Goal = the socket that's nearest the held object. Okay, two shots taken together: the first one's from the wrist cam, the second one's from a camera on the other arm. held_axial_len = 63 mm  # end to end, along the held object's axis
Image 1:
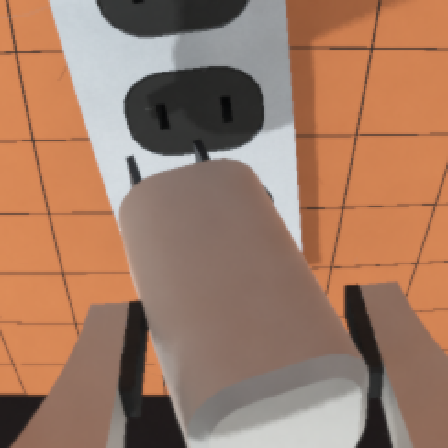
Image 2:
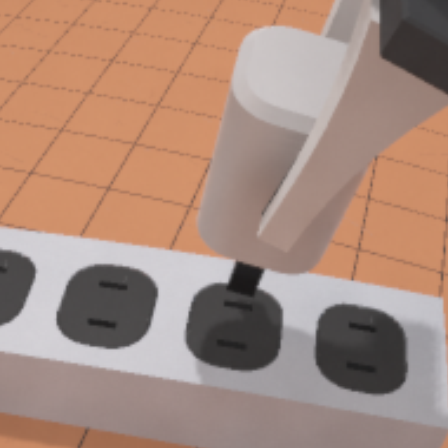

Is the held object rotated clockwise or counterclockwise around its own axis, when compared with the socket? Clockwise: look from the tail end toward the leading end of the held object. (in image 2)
clockwise
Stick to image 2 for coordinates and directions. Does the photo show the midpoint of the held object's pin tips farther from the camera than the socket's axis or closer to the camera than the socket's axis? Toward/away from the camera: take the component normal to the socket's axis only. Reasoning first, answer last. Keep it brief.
Image 2: leading end at (245, 268), socket at (235, 324)
Image 1: leading end at (165, 160), socket at (194, 113)
Let g be the gap along the axis, d the offset away from image 2's camera, and s the offset to the right in image 2
s ≈ 0.3 mm
In image 2 it looks 12.9 mm out along the axis: 0.69 g + 0.72 d = 12.9
In image 1 it looks -5.6 mm across the axis (right is positive): -0.99 d - 0.12 s = -5.6
Solving: g = 12.8 mm, d = 5.6 mm
Answer: farther
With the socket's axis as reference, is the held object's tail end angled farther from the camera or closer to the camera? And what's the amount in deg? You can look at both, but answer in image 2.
16 degrees closer
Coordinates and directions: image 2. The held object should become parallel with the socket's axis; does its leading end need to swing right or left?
right
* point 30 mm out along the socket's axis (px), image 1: (197, 229)
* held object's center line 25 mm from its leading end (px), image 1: (201, 248)
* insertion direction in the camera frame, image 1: [-0.09, -0.69, 0.72]
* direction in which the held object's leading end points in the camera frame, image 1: [-0.35, -0.55, 0.76]
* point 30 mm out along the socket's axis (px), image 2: (250, 225)
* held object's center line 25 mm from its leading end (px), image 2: (269, 205)
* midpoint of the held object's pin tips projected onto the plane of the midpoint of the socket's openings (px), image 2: (239, 307)
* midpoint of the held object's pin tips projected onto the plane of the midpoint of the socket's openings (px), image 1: (166, 115)
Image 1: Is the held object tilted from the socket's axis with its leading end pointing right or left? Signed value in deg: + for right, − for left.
-14
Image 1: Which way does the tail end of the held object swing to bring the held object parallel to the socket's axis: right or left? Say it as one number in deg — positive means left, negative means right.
+14
